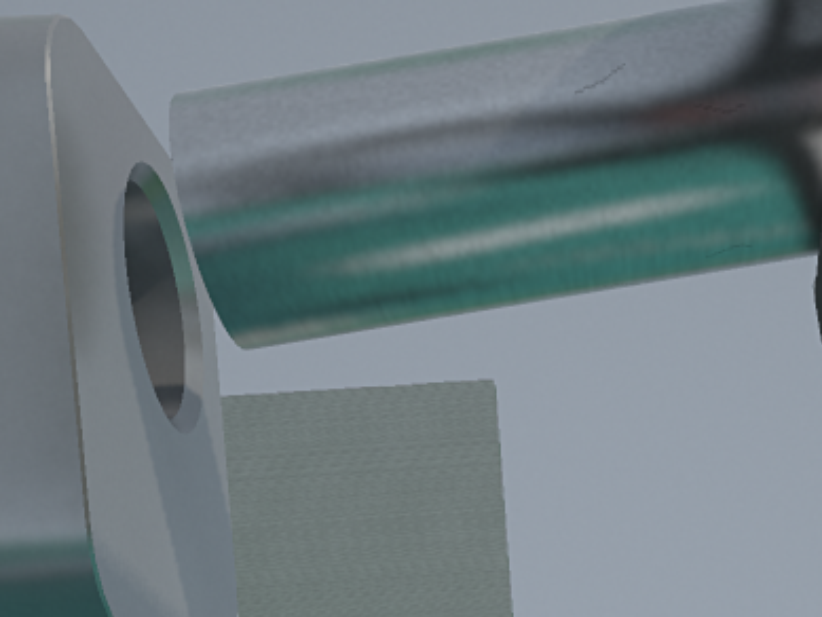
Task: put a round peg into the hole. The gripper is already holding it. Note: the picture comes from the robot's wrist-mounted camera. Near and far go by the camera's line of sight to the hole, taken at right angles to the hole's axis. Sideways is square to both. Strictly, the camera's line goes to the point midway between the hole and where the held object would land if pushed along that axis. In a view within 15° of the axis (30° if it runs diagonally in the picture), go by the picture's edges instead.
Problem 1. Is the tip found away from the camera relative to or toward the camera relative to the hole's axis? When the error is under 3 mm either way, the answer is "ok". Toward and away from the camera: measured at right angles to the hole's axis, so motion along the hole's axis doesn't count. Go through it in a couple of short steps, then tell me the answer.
Tip at [216, 225], hole at [167, 302]
Gap along the axis ≈ 9.8 mm
Pushed straight in, it lands at [133, 229]
Its miss has a component of 21.1 px toward the camera
Scale that way ≈ 2.11 px/mm
Offset = 21.1 / 2.11 = 10.0 mm
Answer: toward

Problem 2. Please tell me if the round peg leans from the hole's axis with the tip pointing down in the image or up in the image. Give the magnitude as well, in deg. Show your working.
Tip at [216, 225]
50 mm back along its center line: [625, 157]
If it were straight, that would be at [629, 206]
The difference has a component of 48.6 px up in the image
At about 9.0 px/mm, that's 48.6 / 9.0 = 5.4 mm
Its back end leans asin(5.4 / 50) = 6° that way, so its tip points down in the image
Answer: down, 6 deg

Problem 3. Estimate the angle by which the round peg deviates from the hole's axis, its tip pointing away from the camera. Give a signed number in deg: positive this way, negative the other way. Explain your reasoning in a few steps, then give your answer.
If it were straight, the round peg would be seen about 78° from end-on
It's seen about 77° from end-on
Its back end leans 78 - 77 = 1° toward the camera, so its tip points away from the camera
Answer: 1

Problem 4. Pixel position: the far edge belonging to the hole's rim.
[193, 298]

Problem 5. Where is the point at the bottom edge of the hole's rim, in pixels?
[187, 417]

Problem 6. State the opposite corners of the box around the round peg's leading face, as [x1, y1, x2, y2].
[168, 92, 256, 349]

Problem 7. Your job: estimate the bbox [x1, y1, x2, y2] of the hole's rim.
[129, 179, 199, 418]
